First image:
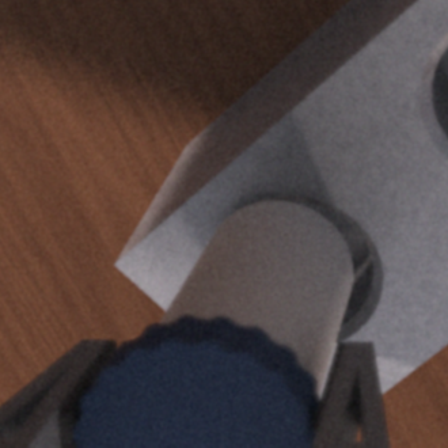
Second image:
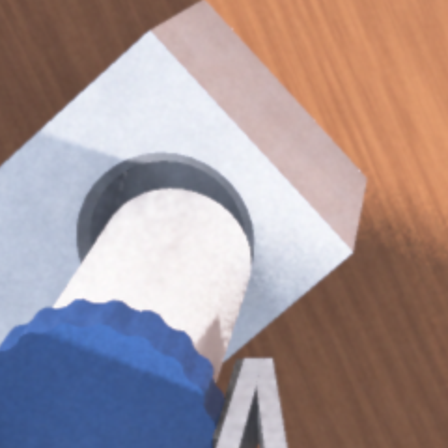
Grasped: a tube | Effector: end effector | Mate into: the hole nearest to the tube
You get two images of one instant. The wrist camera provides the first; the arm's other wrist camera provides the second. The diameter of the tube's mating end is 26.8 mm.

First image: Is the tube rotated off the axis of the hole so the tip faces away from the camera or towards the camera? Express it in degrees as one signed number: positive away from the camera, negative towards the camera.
5
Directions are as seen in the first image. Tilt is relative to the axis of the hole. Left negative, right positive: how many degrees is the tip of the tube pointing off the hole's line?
2°
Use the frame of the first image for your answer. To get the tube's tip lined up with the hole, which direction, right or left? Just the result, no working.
Right
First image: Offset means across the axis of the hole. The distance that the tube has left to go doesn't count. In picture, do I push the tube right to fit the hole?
Yes
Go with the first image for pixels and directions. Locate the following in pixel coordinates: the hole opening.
(296, 275)
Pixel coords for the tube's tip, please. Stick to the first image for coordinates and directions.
(280, 268)
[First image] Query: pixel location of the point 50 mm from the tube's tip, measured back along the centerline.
(215, 412)
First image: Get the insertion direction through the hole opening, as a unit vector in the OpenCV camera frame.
[0.03, -0.36, 0.93]
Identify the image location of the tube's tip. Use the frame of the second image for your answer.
(176, 258)
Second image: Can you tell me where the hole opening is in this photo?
(165, 240)
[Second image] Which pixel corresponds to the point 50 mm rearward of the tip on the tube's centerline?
(109, 399)
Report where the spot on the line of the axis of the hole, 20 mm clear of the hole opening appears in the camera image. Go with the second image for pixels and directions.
(140, 275)
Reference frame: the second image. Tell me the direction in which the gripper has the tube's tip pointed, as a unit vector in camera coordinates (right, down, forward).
[0.04, -0.27, 0.96]
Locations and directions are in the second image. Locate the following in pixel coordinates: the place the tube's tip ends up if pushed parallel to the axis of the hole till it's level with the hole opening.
(178, 254)
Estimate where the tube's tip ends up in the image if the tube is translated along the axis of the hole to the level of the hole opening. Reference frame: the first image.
(282, 262)
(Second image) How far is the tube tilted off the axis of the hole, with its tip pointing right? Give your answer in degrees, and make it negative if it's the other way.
0
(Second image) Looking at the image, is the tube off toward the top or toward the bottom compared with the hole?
It's off toward the bottom of the image.
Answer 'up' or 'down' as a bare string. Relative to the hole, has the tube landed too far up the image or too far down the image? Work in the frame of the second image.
down
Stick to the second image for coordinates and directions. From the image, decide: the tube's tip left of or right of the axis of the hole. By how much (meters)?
Right, 0.0024 m
